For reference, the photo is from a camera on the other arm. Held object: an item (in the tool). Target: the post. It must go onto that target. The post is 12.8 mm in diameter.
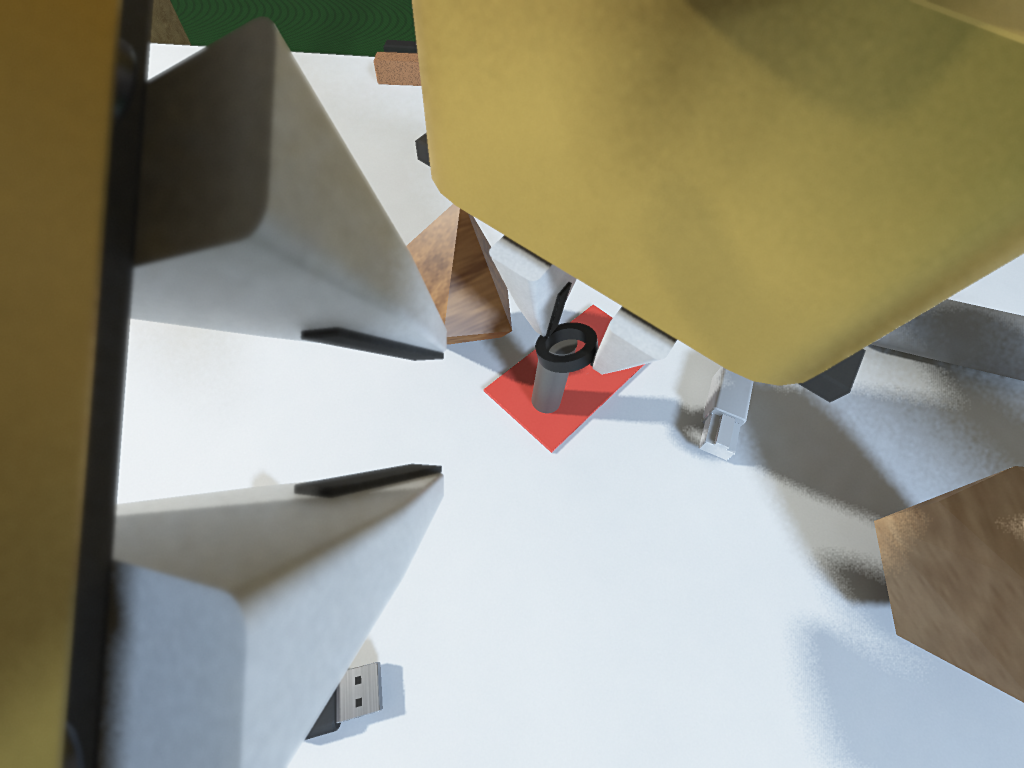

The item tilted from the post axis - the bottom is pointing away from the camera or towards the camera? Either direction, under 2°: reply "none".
Towards
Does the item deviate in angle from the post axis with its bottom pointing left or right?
Right
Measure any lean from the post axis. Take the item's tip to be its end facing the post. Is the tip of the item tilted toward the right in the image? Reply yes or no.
yes
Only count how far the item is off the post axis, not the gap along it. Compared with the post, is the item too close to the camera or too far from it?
Too close
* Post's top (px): [559, 340]
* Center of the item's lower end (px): [567, 352]
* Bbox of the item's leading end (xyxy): [538, 333, 598, 373]
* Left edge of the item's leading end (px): [538, 353]
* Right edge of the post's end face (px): [577, 344]
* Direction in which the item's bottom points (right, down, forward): [0.25, 0.70, 0.67]
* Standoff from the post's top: 7 mm
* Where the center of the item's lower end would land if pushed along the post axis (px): [564, 365]
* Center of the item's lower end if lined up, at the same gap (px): [562, 327]
